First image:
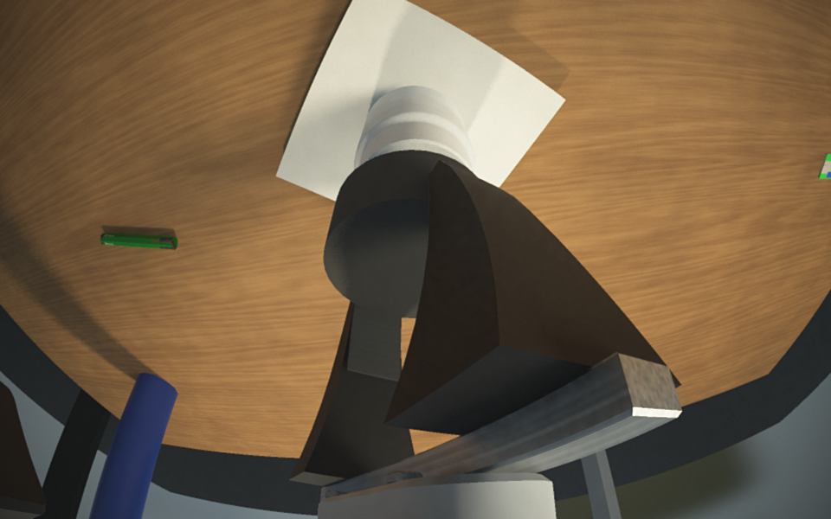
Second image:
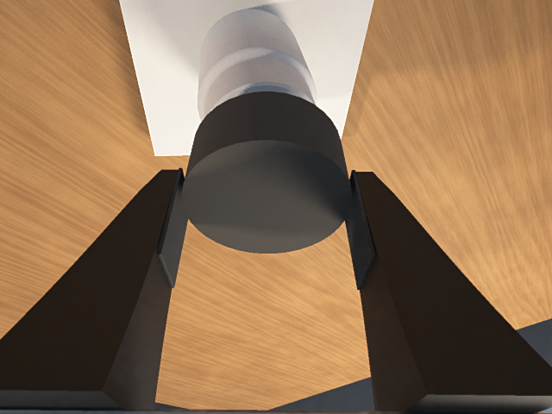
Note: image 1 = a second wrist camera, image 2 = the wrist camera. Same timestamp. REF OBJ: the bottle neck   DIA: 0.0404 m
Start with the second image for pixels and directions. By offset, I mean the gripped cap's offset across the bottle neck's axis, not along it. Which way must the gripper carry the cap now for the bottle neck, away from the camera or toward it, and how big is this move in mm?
Away from the camera, 1.2 mm.
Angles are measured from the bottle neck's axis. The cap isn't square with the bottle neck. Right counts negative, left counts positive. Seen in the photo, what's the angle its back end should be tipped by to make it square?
-7°
